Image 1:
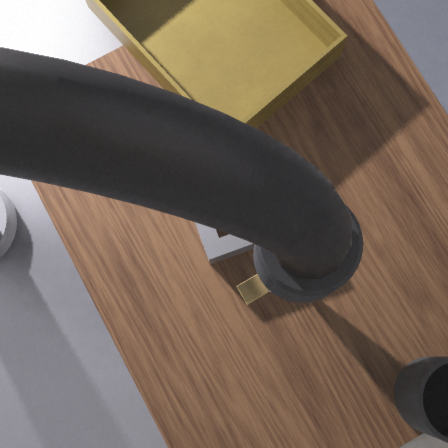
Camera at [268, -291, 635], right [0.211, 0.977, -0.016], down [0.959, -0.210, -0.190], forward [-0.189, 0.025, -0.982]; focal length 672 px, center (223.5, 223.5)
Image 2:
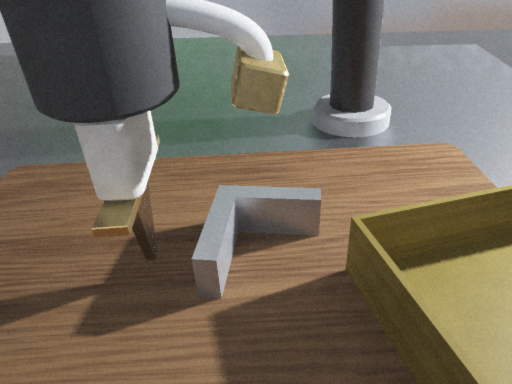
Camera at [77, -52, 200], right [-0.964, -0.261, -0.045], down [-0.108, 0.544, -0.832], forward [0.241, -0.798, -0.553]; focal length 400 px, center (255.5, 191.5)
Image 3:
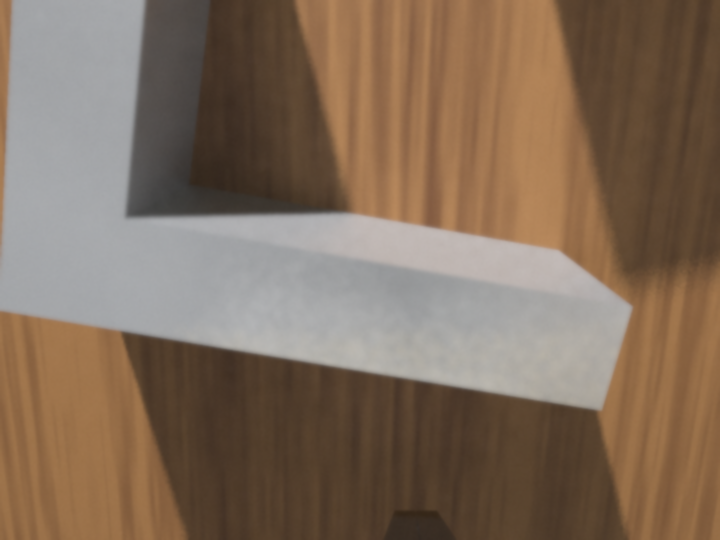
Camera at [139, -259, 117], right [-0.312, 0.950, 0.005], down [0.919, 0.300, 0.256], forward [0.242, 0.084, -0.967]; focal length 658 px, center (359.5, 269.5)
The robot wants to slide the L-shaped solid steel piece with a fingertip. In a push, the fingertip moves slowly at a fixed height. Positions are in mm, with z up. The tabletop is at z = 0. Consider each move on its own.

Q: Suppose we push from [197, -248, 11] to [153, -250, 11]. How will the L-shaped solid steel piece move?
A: It slides, and turns counterclockwise by about 20° (seen from above).

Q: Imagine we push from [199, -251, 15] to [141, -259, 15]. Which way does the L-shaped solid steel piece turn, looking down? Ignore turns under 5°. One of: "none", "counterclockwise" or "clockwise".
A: counterclockwise

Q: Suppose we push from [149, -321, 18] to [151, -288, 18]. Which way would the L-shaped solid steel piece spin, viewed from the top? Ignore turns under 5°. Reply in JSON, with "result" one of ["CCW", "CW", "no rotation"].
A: {"result": "no rotation"}

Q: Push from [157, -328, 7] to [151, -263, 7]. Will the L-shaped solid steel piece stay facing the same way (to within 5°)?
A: Yes.
